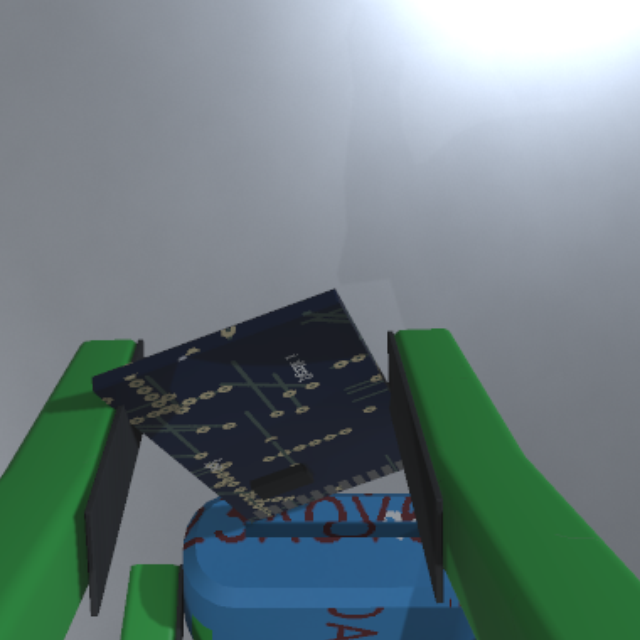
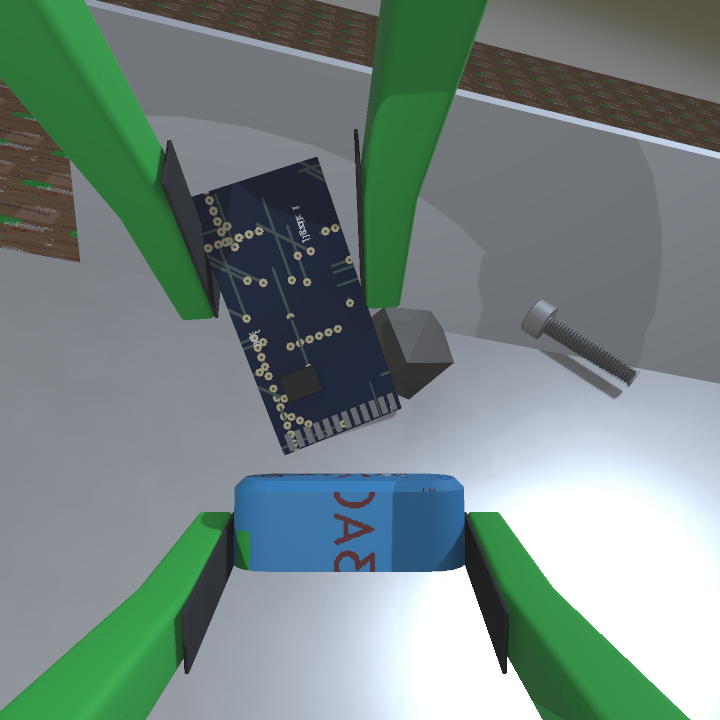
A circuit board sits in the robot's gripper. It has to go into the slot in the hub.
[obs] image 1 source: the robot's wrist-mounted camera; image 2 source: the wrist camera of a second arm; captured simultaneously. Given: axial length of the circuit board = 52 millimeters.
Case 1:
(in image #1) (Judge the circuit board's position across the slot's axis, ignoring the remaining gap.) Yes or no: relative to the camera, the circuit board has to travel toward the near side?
Yes
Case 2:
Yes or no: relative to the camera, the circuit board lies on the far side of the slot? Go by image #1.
Yes
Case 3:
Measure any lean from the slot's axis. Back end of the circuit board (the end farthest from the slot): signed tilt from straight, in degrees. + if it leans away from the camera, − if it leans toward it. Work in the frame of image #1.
-21°
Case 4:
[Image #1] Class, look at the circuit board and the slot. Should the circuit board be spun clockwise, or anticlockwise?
clockwise
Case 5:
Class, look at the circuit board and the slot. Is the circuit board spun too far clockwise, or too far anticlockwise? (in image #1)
anticlockwise
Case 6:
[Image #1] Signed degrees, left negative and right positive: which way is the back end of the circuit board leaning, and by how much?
-15°
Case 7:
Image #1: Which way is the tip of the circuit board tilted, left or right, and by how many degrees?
Right, 15 degrees
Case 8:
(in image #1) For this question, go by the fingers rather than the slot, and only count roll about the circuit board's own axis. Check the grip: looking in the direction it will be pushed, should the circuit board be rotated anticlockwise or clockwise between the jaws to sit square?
It should be rotated clockwise between the jaws.
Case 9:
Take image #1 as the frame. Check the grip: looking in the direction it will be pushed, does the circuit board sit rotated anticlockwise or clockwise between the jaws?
It sits rotated anticlockwise between the jaws.
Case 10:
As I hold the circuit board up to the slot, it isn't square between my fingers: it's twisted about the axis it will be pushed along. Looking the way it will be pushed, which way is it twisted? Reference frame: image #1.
Counterclockwise
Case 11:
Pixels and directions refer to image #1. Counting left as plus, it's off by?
0.8 mm
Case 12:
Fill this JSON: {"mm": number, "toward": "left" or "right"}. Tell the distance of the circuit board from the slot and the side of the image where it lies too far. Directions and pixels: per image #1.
{"mm": 0.8, "toward": "left"}
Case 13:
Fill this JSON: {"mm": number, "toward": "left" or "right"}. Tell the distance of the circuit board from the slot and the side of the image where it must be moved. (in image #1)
{"mm": 0.8, "toward": "right"}
